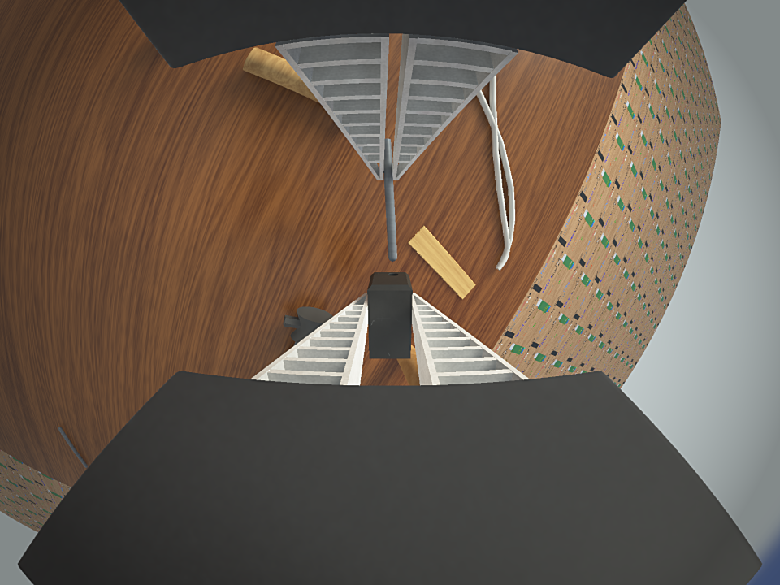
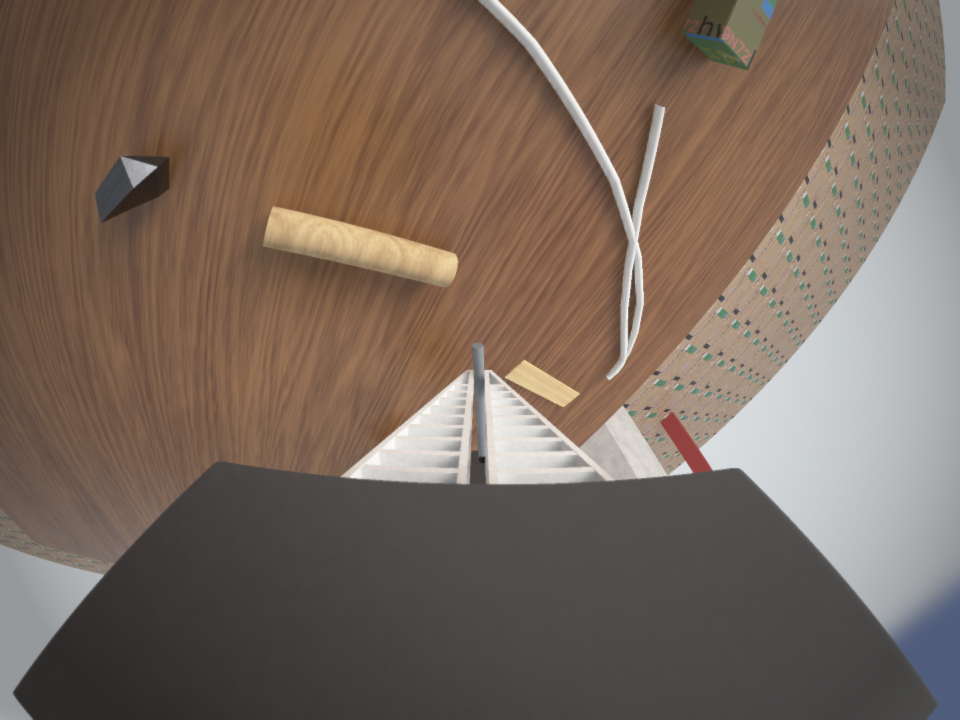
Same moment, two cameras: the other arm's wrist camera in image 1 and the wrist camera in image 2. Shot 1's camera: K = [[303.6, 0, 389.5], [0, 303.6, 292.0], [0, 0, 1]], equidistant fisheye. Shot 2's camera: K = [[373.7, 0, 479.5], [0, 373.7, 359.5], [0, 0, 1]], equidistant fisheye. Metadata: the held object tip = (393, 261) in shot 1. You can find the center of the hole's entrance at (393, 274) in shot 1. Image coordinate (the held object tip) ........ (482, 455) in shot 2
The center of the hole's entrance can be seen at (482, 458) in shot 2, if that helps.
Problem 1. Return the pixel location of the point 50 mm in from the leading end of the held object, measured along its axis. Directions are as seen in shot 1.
(387, 159)
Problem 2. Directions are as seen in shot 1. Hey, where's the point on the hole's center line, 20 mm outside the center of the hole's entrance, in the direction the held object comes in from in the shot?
(393, 234)
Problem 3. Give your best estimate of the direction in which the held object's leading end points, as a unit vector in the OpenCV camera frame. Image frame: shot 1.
[0.05, 0.98, 0.19]
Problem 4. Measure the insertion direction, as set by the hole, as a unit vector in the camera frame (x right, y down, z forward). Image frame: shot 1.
[0.00, 0.95, 0.31]
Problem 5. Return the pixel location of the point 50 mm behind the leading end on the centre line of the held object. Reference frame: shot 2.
(478, 367)
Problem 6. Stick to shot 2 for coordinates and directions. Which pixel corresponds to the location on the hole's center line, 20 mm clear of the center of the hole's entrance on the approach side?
(483, 433)
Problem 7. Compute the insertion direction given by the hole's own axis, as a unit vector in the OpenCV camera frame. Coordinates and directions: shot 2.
[-0.01, 0.78, 0.63]
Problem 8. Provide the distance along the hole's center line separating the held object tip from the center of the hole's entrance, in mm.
7.4 mm
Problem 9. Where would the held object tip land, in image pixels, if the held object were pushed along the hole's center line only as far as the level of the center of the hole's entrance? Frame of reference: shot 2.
(482, 464)
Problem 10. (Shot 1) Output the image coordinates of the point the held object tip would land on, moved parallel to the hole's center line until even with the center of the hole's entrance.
(392, 276)
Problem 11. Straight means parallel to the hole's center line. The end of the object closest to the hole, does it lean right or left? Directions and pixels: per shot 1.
It leans right.
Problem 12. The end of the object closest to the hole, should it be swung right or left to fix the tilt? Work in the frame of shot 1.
It should be swung left.
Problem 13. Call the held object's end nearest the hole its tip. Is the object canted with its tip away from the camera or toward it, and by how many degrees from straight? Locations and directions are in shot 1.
Tip toward the camera, 7°
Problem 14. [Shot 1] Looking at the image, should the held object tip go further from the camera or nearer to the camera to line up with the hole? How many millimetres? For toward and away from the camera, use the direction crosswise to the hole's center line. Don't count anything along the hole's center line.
Further, 3.4 mm
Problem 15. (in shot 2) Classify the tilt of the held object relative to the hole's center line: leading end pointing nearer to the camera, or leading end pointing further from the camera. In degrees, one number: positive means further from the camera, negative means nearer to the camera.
-7
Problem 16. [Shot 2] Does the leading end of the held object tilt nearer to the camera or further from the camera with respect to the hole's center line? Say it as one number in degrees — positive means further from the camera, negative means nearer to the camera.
-7
